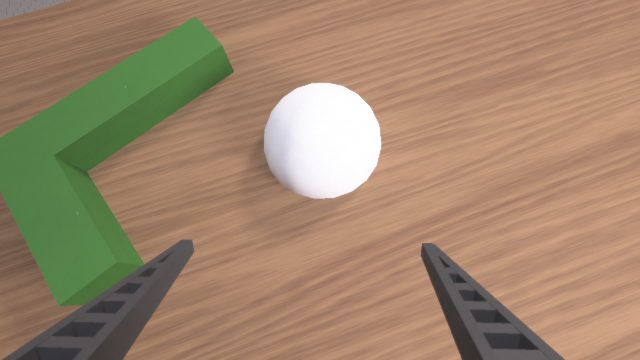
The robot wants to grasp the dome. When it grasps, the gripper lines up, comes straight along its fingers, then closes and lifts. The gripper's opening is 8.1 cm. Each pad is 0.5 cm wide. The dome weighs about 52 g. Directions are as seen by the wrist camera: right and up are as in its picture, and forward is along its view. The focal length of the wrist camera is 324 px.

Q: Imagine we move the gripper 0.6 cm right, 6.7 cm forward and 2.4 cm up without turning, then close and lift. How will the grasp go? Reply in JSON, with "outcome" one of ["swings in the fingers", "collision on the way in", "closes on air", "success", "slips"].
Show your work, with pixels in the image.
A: Open fingertips: (250, 178) and (394, 179)
Their height above the table: 0.5 cm
Way in: clear.
The fingers overlap it by 1.2 cm from their tips.
They meet a corner or a slope.
That's too steep for friction to hold.
Answer: {"outcome": "slips"}

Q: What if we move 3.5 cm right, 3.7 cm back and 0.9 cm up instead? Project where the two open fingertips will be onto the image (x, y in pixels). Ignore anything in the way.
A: (275, 237) and (616, 242)
